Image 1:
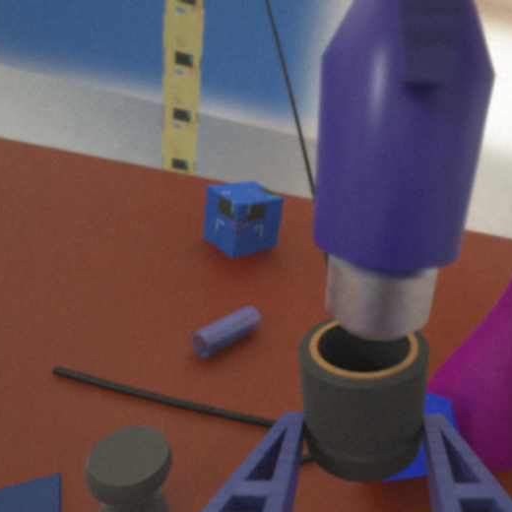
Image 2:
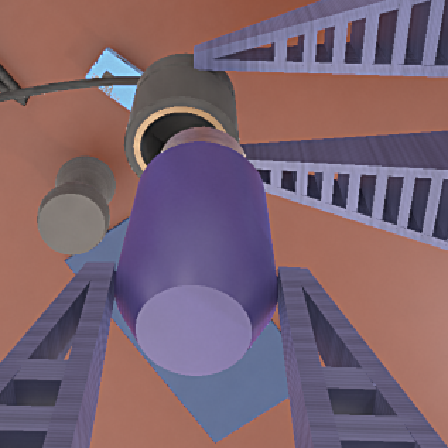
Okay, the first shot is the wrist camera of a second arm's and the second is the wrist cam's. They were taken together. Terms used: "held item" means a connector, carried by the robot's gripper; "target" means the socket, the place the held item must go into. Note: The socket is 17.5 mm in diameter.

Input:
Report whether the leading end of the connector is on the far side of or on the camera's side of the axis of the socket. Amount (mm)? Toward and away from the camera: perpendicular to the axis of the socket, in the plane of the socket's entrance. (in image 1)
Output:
4.5 mm to the camera's side
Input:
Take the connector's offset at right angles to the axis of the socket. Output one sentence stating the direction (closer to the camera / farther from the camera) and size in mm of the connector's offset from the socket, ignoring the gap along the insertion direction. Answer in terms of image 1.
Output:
The connector is 4.5 mm closer to the camera.
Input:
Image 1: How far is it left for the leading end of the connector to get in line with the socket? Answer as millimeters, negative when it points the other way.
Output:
2.0
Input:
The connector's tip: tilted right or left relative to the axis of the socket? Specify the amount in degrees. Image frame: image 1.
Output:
5.5° left
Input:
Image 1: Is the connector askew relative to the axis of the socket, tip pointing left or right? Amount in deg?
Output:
5.5° left
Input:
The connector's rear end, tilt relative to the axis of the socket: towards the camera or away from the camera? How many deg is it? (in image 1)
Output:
1.2° away
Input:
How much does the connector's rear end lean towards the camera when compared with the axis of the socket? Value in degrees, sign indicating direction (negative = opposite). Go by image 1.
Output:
-1.2
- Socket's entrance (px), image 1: (364, 343)
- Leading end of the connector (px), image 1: (375, 321)
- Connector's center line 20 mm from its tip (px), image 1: (390, 203)
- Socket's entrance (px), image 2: (181, 148)
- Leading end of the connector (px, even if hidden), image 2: (203, 160)
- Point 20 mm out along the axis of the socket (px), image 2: (177, 209)
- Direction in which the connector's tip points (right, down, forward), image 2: [0.05, -0.37, 0.93]
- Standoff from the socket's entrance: 7.5 mm
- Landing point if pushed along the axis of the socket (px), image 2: (203, 140)
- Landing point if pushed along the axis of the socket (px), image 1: (374, 358)
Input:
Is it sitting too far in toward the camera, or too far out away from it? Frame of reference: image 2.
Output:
Too far in toward the camera
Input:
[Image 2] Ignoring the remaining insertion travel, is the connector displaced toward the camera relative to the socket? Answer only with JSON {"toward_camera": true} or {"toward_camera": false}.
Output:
{"toward_camera": true}
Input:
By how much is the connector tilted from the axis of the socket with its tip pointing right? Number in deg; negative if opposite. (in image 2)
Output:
1.5
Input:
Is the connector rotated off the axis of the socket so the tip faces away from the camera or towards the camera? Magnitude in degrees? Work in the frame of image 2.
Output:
5.4° away
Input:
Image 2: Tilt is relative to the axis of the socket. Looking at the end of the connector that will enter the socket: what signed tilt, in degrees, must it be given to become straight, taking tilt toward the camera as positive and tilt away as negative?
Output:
5.4°
